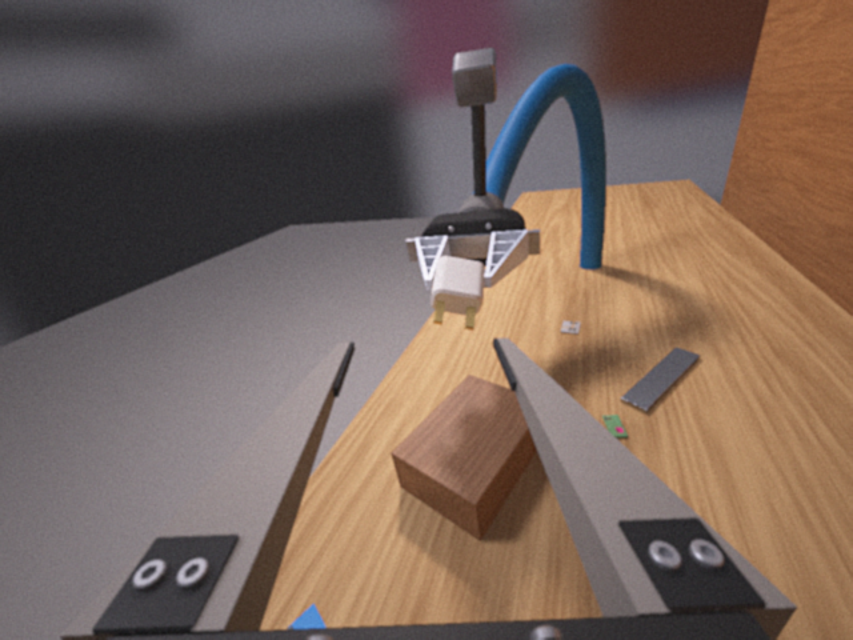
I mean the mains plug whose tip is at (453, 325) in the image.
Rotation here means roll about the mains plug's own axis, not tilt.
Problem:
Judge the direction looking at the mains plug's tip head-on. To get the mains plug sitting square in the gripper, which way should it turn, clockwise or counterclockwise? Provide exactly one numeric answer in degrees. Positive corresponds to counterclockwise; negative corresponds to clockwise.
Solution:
+19

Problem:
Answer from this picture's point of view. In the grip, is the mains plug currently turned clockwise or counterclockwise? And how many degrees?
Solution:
19° clockwise

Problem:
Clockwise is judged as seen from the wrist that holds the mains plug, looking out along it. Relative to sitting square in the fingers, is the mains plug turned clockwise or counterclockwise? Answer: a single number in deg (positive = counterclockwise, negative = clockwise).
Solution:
+19
